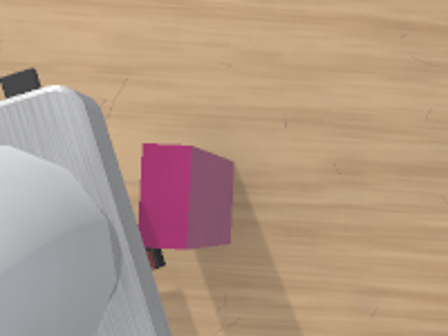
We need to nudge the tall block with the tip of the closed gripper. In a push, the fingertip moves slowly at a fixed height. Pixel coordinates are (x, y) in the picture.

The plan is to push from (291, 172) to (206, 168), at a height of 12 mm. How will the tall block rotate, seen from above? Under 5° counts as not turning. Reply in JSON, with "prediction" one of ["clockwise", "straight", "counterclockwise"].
{"prediction": "counterclockwise"}
